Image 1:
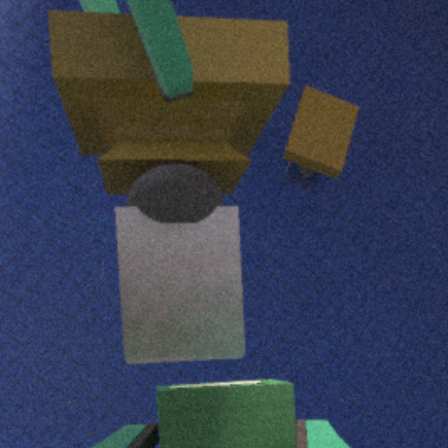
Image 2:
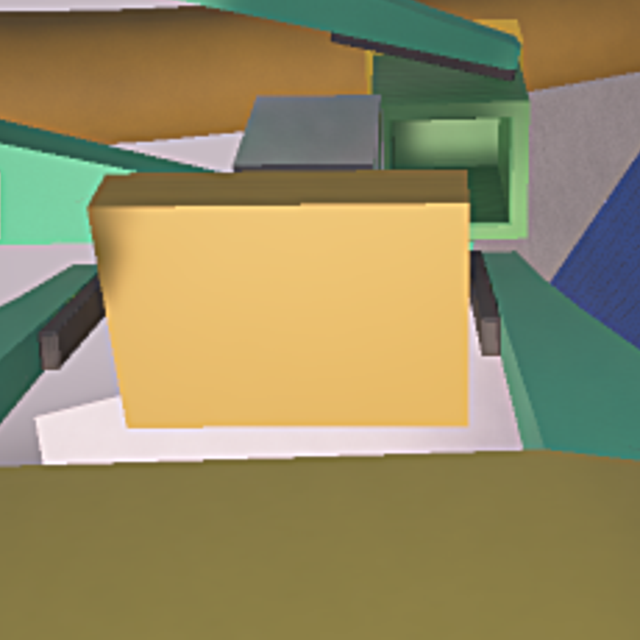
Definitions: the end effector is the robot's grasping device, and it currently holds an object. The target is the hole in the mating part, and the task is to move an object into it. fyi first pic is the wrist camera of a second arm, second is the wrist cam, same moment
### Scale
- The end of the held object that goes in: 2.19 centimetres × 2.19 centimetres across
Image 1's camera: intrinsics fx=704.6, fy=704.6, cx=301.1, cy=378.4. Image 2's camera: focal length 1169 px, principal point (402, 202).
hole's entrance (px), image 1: (220, 384)
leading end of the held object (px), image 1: (183, 358)
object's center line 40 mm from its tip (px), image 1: (171, 152)
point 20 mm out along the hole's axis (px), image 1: (215, 299)
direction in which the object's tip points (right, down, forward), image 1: [0.04, 1.00, 0.08]
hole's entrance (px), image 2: (451, 174)
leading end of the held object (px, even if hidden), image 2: (323, 149)
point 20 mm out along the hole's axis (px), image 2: (456, 226)
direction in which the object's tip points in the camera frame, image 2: [0.03, -0.48, 0.88]
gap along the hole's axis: 7 mm
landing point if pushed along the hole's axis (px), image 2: (325, 133)
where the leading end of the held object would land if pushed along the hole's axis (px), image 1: (185, 391)

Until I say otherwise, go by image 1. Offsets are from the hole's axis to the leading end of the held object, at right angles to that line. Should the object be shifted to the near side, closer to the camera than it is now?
No

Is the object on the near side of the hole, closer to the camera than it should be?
Yes

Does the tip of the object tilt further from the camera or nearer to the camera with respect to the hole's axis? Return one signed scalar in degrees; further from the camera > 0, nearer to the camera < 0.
2

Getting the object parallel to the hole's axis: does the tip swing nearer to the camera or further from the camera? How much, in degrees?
nearer, 2°

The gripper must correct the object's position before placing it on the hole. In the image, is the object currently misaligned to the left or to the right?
To the left

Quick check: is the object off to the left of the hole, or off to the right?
It's off to the left.

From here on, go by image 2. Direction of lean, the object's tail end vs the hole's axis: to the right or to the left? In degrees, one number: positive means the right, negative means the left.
-2

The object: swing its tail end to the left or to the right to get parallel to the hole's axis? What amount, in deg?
right, 2°

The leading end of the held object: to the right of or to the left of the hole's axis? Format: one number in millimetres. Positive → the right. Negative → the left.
-24
